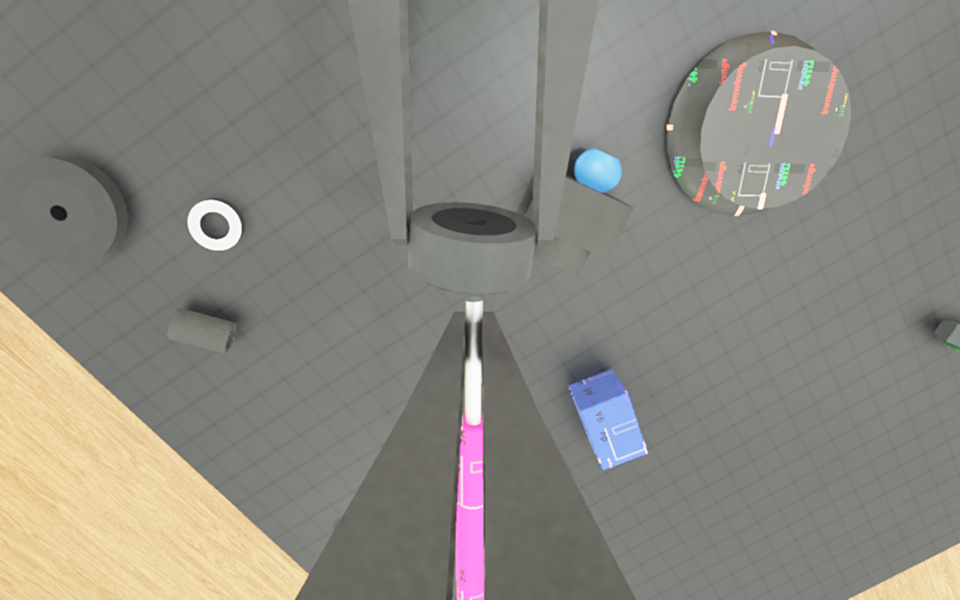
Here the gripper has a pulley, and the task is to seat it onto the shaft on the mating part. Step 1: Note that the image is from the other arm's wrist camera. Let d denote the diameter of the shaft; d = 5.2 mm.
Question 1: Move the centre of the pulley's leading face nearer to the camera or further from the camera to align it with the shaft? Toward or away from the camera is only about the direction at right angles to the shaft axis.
further
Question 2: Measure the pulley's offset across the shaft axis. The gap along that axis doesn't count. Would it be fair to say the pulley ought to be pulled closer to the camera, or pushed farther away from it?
pushed
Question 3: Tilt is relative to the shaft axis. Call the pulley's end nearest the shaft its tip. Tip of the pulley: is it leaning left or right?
Left.
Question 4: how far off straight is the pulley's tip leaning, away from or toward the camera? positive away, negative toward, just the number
+6.9°
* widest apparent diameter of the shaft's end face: 17 px
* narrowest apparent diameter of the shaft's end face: 6 px
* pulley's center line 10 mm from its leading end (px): (473, 231)
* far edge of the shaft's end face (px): (473, 296)
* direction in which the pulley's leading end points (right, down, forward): [-0.11, 0.89, 0.44]
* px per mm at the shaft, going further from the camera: 1.1
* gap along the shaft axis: 16.4 mm
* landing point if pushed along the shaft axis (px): (468, 332)
